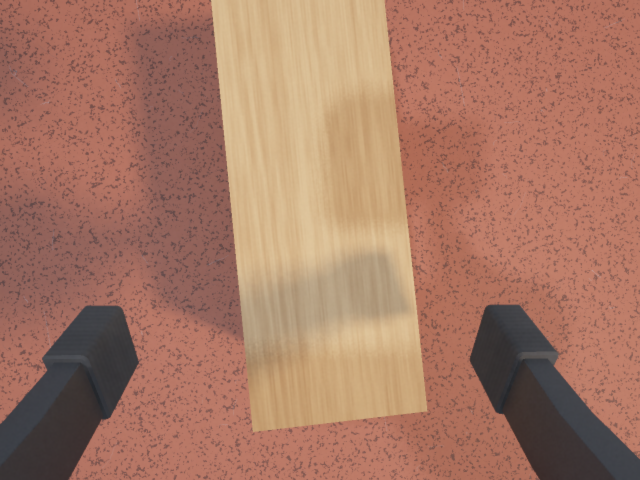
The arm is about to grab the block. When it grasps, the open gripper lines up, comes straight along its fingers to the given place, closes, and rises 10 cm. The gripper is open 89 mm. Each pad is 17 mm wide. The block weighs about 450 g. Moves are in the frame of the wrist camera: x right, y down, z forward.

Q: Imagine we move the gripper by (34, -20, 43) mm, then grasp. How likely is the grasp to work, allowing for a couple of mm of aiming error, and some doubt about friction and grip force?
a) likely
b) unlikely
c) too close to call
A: b
